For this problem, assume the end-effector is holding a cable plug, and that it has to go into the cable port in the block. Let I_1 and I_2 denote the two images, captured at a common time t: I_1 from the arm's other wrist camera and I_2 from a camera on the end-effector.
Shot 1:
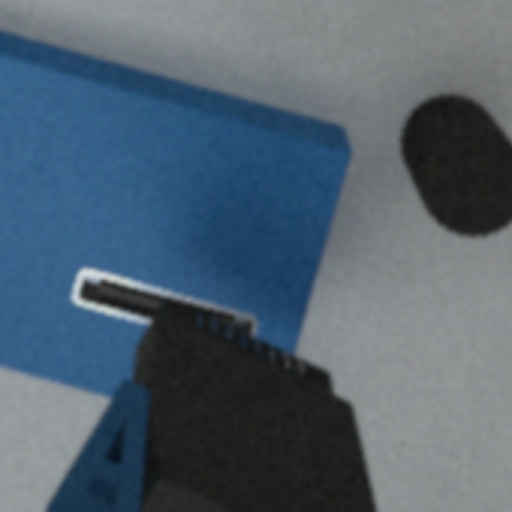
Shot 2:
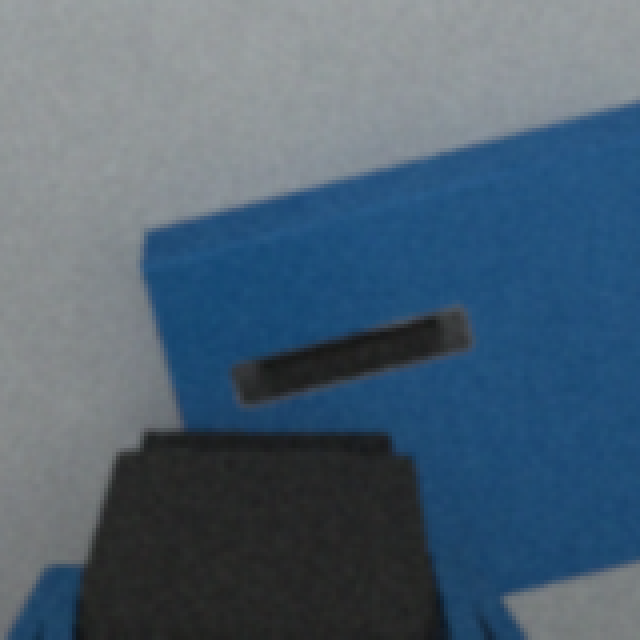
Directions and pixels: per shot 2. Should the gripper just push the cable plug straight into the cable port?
No. Swing the cable plug's tail end 4° right and 4° to the far side, pivoting on its leading end. Turn it 12° counterclockwise, as seen from its tail end. Shift the cable plug 13.1 mm right and 5.2 mm to the near side. Then guide it straight in.
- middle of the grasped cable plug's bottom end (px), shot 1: (242, 345)
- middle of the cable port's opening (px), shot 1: (165, 309)
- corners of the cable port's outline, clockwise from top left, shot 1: (83, 271), (256, 319), (247, 348), (75, 300)
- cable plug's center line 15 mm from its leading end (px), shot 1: (248, 419)
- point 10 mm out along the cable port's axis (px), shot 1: (161, 346)
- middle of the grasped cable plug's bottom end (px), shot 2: (266, 451)
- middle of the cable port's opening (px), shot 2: (351, 357)
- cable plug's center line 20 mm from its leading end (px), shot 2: (260, 560)
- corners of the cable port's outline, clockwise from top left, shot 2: (231, 367), (462, 307), (473, 346), (241, 407)
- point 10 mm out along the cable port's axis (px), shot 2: (361, 403)
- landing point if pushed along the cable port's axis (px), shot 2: (263, 405)
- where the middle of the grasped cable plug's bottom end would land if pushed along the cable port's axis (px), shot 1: (241, 312)

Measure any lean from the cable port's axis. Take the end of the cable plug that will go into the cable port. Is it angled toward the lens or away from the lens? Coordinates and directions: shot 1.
Toward the lens
